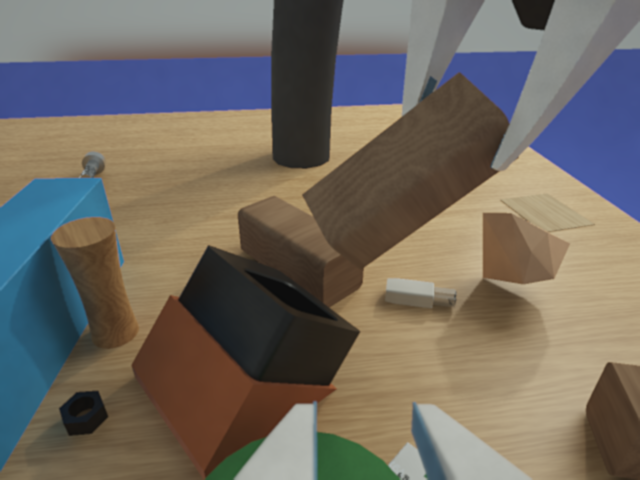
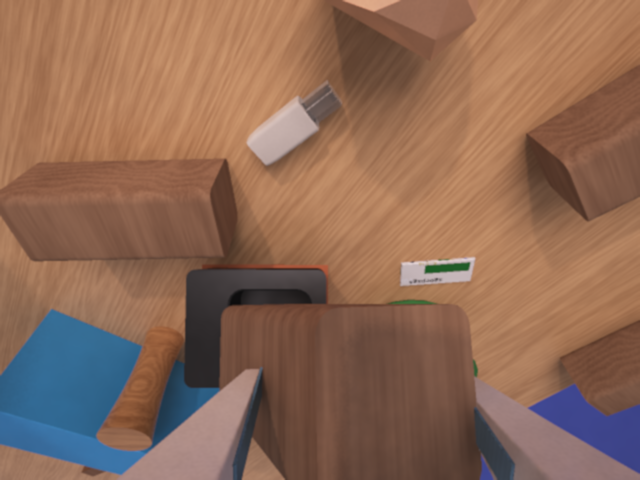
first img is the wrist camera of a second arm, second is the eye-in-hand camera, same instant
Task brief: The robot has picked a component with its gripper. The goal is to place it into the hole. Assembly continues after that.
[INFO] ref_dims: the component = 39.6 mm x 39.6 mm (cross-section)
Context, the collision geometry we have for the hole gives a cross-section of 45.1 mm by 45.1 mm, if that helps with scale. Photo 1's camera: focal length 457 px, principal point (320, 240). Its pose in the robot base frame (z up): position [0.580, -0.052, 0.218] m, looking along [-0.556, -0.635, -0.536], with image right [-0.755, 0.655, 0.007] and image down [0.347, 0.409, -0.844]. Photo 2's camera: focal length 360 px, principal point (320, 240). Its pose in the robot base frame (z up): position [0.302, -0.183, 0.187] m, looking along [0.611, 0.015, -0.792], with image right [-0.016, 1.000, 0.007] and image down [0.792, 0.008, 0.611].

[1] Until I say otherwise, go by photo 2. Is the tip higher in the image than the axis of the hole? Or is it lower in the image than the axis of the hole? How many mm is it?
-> 0 mm

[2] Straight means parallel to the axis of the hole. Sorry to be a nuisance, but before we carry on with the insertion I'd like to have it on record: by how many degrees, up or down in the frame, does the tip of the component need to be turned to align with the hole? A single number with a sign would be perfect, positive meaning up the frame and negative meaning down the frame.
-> +7°

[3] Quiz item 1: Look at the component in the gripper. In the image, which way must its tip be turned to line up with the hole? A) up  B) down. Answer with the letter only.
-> A

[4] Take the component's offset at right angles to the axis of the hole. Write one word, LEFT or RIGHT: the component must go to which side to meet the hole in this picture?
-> LEFT

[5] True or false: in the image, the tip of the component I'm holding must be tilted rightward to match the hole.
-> True

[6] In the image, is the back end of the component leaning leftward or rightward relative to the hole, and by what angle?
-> Rightward, 24°
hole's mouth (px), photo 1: (290, 294)
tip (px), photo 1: (332, 232)
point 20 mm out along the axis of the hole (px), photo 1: (309, 262)
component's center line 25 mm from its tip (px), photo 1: (369, 204)
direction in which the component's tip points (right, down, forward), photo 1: [-0.78, 0.58, 0.21]
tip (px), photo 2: (265, 350)
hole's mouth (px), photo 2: (269, 331)
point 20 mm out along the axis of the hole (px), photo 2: (264, 339)
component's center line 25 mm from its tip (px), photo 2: (285, 357)
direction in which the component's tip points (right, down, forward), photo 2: [-0.42, 0.16, 0.89]
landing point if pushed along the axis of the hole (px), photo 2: (275, 331)
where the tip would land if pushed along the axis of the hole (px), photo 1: (295, 297)
